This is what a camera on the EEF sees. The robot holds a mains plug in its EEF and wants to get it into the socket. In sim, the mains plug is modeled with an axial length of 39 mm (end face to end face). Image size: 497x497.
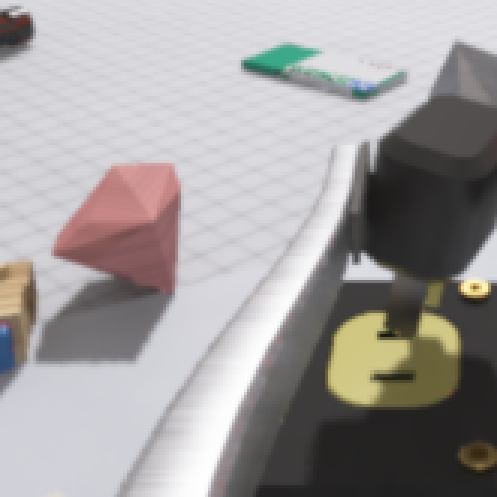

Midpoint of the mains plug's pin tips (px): (411, 317)
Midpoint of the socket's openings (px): (395, 355)
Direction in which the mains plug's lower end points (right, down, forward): [-0.20, 0.91, 0.37]
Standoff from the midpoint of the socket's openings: 5.7 mm
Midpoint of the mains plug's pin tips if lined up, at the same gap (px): (394, 329)
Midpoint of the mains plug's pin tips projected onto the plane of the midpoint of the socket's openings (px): (412, 343)
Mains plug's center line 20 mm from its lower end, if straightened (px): (410, 220)

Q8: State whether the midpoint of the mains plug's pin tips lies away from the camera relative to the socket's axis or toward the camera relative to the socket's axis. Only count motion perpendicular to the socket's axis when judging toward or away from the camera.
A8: Away

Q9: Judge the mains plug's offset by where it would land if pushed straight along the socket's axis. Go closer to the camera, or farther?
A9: Closer.

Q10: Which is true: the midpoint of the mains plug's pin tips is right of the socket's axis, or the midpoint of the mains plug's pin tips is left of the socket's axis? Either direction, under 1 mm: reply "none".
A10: Right

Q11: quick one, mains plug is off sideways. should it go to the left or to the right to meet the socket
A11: to the left

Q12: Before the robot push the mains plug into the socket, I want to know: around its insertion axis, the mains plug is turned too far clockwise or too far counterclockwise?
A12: Too far clockwise

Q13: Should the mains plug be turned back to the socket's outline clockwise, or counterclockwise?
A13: counterclockwise

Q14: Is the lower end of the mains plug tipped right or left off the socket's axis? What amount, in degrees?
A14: 11.2 degrees left

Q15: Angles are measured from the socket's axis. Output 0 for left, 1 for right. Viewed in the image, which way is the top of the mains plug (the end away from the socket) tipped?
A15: 1

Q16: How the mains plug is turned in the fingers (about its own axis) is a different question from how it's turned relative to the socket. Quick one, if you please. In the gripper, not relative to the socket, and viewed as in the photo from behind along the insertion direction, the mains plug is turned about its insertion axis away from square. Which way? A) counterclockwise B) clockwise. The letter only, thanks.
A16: B
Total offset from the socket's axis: 4.9 mm
